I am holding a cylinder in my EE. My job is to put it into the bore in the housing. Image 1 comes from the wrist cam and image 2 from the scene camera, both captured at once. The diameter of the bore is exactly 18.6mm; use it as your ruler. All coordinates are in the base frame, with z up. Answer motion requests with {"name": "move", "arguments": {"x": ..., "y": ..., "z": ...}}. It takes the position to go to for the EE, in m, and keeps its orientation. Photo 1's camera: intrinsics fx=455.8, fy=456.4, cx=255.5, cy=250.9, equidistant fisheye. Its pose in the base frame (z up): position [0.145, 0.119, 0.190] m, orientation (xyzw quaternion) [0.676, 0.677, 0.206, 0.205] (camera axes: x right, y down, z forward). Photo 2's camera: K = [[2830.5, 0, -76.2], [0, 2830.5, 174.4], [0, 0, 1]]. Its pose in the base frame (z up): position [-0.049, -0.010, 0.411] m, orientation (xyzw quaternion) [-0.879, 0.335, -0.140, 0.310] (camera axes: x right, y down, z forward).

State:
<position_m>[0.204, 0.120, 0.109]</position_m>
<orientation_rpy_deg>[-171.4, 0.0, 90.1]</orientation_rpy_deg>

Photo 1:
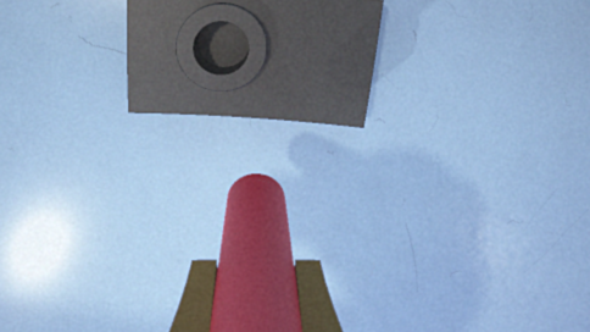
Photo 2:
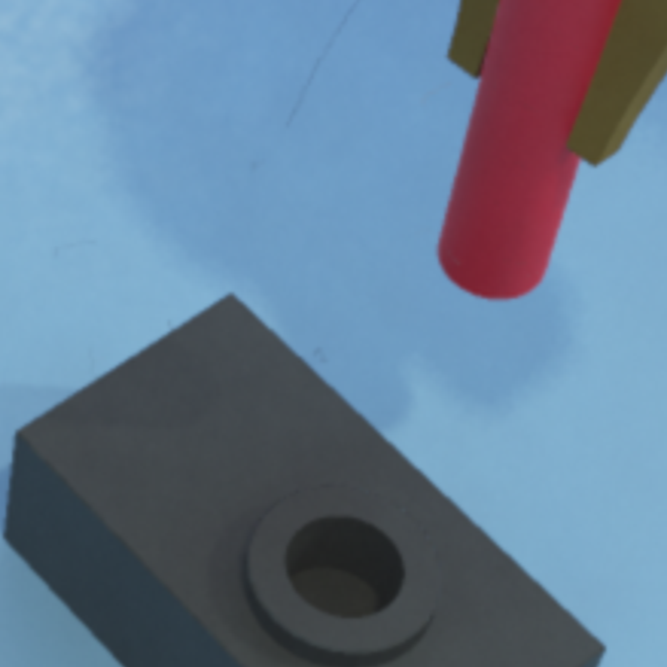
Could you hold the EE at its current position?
{"name": "move", "arguments": {"x": 0.204, "y": 0.120, "z": 0.109}}
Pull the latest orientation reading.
[-171.4, 0.0, 90.1]
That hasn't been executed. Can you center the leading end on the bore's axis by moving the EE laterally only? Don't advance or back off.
{"name": "move", "arguments": {"x": 0.165, "y": 0.108, "z": 0.109}}
